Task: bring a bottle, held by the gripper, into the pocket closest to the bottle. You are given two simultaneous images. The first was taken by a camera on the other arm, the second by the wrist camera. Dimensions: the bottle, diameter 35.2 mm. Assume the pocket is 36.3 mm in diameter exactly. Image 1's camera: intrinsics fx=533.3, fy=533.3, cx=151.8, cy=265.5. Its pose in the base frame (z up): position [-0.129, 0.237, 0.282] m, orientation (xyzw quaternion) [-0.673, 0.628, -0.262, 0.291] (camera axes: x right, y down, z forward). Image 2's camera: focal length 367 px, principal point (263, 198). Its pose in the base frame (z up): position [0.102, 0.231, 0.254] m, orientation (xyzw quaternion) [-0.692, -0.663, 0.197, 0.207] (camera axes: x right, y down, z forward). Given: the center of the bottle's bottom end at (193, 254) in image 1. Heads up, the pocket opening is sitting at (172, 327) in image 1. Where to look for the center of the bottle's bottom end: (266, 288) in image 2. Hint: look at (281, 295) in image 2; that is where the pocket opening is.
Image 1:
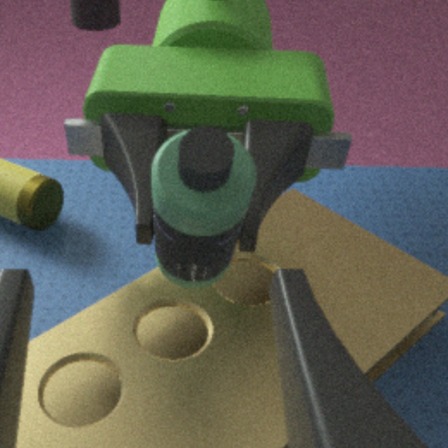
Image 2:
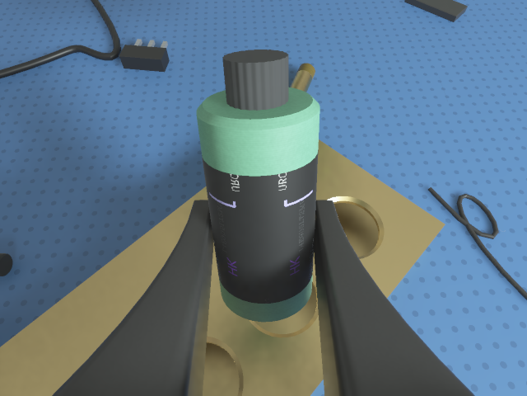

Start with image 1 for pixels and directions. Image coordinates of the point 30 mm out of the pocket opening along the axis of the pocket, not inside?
(173, 286)
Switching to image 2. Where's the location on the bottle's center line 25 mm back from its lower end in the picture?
(264, 238)
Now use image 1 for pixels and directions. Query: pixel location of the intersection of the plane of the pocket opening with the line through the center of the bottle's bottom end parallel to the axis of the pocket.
(189, 312)
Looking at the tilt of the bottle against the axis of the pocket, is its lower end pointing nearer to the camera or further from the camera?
further
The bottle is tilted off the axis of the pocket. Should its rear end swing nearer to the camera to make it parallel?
no
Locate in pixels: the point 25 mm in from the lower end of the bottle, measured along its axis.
(196, 231)
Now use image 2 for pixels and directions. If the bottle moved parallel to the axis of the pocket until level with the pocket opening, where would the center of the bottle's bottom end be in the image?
(265, 317)
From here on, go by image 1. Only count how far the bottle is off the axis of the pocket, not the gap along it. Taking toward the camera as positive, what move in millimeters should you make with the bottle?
10.5 mm
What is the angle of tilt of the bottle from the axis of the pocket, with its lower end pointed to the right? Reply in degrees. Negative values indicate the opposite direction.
-1
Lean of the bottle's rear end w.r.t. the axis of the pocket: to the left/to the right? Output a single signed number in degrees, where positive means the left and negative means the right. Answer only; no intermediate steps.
-1
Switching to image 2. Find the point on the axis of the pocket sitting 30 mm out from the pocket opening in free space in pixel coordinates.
(284, 272)
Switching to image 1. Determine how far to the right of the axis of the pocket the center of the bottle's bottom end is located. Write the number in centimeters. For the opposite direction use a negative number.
0.85
